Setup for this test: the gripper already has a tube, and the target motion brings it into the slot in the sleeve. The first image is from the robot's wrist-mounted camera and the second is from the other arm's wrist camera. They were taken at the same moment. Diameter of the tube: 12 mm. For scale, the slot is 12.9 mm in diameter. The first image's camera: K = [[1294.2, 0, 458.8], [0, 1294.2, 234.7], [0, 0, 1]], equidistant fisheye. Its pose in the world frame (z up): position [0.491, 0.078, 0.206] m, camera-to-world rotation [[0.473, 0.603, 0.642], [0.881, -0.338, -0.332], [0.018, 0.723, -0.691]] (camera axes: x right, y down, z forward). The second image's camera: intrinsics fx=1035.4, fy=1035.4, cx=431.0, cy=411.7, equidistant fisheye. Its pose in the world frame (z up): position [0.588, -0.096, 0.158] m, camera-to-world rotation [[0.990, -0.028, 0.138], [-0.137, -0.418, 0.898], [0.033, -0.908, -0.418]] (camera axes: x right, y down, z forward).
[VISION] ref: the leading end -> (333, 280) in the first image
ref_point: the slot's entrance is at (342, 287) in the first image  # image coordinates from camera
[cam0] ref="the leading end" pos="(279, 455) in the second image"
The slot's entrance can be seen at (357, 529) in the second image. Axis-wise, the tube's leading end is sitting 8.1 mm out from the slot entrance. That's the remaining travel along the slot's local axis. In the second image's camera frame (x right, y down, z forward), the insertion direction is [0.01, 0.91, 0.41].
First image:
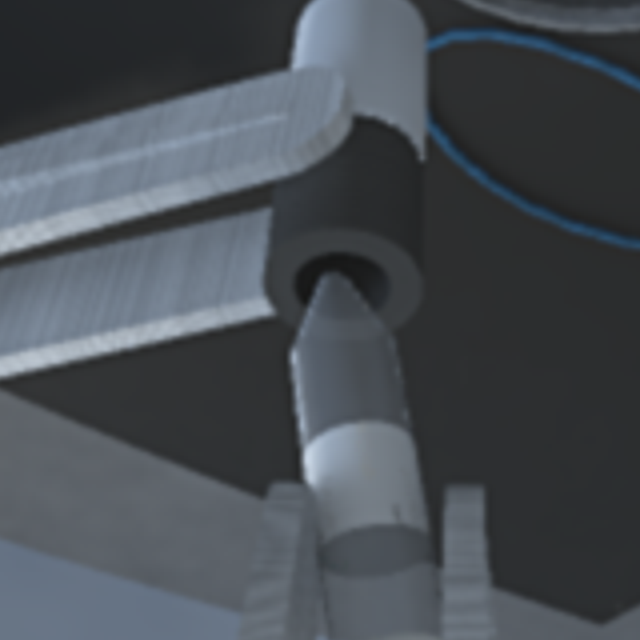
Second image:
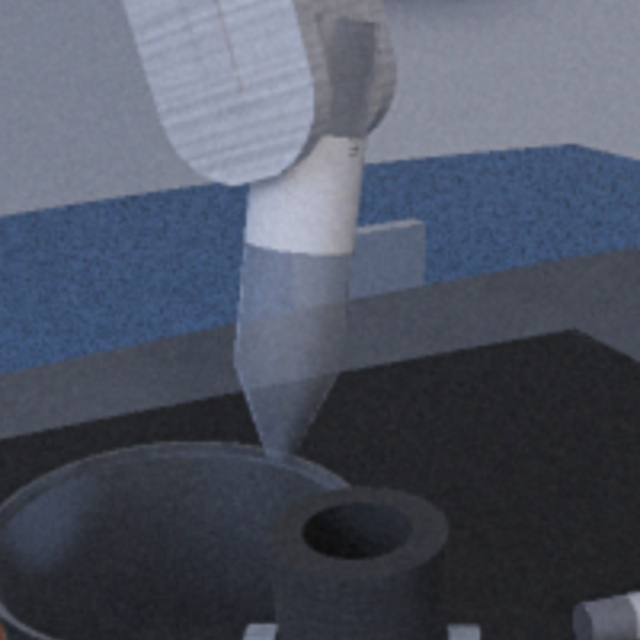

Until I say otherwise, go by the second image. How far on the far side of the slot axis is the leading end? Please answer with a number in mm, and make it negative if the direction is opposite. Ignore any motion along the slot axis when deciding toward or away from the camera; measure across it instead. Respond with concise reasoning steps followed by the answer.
The second image: leading end at (279, 455), slot at (357, 529)
The first image: leading end at (333, 280), slot at (342, 287)
Let g be the gap along the axis, d the offset away from the second image's camera, and s the offset to the right in the second image
s ≈ -8.4 mm
In the second image it looks 9.0 mm out along the axis: 0.86 g + 0.51 d + 0.02 s = 9.0
In the first image it looks -1.2 mm across the axis (right is positive): 0.82 d + 0.57 s = -1.2
Solving: g = 8.1 mm, d = 4.4 mm
So: 4.4
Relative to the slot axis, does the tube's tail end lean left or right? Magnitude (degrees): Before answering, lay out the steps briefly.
Leading end at (279, 455)
30 mm back along its center line: (304, 195)
If it were straight, that would be at (261, 199)
The difference has a component of 42.7 px right
At about 9.34 px/mm, that's 42.7 / 9.34 = 4.6 mm
Its tail end leans asin(4.6 / 30) = 9° that way, so its leading end points left
So: Right, 9°
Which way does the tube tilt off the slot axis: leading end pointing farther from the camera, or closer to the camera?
Closer
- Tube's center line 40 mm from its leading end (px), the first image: (379, 577)
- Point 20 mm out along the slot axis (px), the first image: (333, 407)
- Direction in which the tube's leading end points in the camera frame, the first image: [-0.17, -0.74, 0.65]
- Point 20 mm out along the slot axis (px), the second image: (349, 369)
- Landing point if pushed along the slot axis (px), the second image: (284, 516)
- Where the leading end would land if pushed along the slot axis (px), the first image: (336, 234)
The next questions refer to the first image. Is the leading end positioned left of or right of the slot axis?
Left
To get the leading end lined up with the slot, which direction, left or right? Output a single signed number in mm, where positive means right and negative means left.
1.2
